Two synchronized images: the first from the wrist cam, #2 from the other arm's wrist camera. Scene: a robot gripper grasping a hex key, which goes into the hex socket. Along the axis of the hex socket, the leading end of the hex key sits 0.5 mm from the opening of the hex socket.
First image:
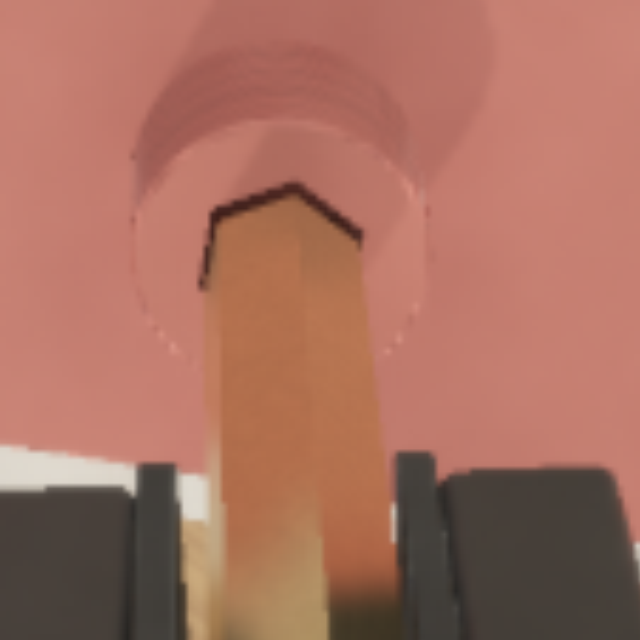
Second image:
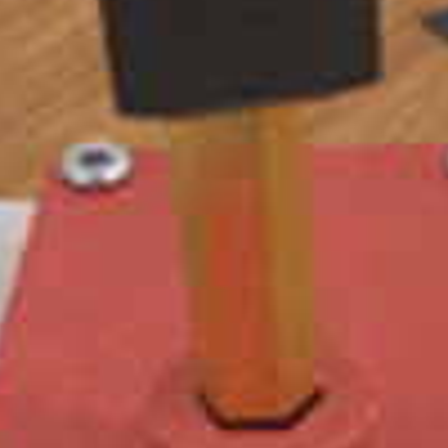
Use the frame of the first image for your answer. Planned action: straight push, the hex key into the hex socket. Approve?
Yes. It's lined up and straight, so guide it straight in.
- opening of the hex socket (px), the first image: [280, 260]
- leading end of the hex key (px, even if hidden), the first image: [281, 264]
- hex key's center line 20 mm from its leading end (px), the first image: [293, 467]
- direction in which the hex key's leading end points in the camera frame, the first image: [0.04, -0.28, 0.96]
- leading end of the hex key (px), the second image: [259, 390]
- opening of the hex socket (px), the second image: [260, 395]
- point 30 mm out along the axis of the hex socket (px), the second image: [225, 30]
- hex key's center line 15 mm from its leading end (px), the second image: [243, 220]
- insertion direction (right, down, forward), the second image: [0.06, 0.70, 0.71]
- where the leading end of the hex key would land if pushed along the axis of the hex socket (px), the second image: [260, 395]
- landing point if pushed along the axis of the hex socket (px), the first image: [280, 260]
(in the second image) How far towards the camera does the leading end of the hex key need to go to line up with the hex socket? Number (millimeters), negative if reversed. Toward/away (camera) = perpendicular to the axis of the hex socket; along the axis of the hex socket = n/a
0
